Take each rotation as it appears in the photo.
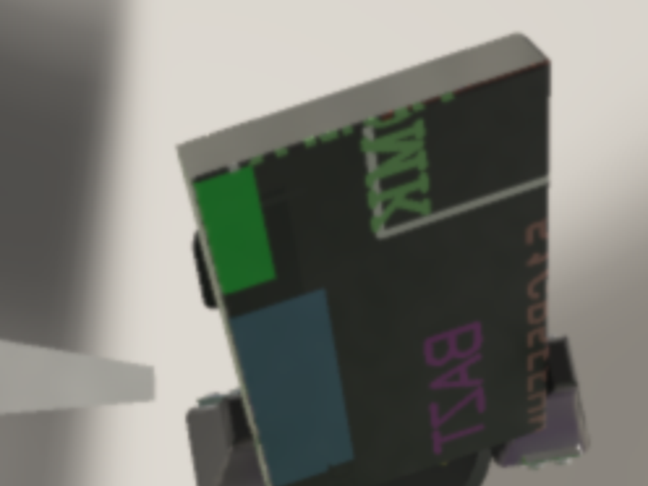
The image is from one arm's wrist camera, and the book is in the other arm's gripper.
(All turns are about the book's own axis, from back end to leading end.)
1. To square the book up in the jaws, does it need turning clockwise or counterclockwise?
Clockwise

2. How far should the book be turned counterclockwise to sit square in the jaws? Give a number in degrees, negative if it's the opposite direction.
-11.5

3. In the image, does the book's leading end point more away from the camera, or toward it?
Toward
